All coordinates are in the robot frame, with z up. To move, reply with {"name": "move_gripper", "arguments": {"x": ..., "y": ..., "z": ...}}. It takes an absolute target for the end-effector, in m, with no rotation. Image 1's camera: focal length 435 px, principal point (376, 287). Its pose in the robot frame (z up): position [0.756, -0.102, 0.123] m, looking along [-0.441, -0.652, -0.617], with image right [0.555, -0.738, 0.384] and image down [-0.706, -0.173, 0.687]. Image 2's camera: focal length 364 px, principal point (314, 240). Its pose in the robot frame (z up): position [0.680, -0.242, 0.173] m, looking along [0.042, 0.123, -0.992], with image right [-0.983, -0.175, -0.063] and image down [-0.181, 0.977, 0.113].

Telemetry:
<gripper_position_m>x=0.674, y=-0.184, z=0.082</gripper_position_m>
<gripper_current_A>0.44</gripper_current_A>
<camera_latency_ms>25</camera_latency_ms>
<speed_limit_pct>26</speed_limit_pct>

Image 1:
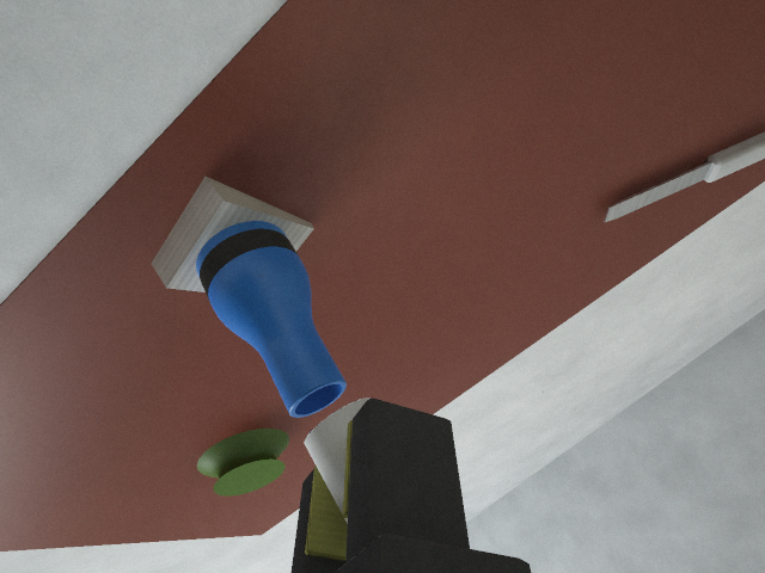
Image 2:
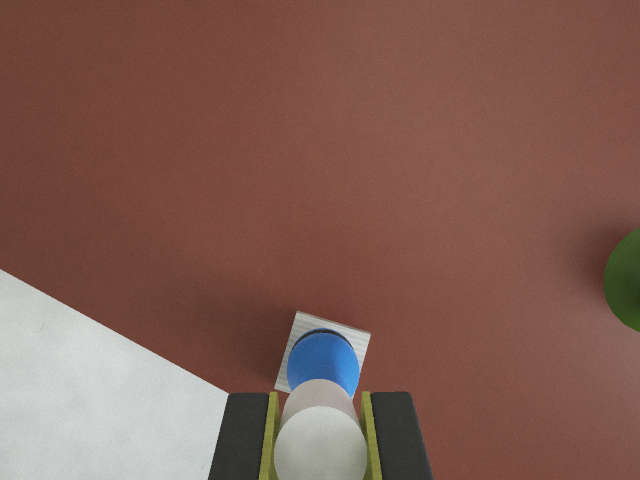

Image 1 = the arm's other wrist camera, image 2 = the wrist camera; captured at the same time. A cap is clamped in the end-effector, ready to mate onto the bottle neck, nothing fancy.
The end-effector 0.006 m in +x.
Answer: {"name": "move_gripper", "arguments": {"x": 0.680, "y": -0.184, "z": 0.082}}
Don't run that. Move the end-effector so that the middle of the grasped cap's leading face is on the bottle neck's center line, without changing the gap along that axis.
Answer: {"name": "move_gripper", "arguments": {"x": 0.672, "y": -0.183, "z": 0.082}}
